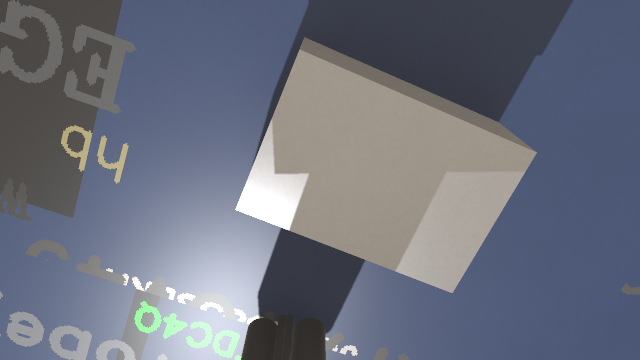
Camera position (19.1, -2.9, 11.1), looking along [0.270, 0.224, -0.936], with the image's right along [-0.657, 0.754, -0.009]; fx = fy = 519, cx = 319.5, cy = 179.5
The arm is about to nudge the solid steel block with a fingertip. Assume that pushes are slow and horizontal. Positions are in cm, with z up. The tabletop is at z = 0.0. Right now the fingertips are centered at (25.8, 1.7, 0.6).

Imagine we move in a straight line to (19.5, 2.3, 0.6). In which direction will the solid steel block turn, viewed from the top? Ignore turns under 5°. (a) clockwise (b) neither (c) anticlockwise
c
